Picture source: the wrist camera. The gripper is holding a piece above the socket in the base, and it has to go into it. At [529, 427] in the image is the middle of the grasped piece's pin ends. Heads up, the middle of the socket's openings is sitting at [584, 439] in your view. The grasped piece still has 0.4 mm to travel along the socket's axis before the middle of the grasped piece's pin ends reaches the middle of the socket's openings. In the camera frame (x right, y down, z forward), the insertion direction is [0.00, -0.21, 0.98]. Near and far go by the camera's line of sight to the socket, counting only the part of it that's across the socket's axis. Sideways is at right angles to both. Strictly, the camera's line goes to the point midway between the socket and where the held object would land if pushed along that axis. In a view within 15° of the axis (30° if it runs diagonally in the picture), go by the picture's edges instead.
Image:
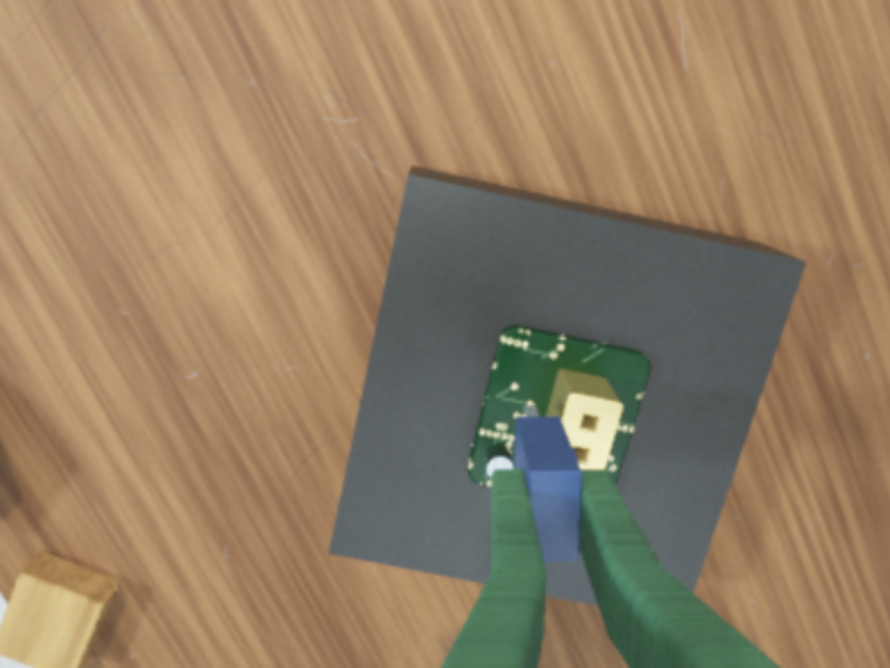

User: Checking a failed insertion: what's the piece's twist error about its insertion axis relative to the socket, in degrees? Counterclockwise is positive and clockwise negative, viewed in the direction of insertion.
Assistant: 12.4°

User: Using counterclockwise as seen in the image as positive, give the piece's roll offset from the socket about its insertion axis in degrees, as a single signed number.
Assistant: 12.4

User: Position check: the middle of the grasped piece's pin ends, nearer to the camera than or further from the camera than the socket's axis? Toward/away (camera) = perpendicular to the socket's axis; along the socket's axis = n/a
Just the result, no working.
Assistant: Nearer

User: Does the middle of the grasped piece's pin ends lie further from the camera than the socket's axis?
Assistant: No

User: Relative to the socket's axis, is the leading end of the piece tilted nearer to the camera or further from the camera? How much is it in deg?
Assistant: 2.3° further
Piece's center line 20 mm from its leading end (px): [541, 469]
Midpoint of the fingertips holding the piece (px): [548, 500]
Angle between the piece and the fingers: 2.3°
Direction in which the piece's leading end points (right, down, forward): [0.01, -0.18, 0.98]
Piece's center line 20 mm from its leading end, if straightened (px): [542, 473]
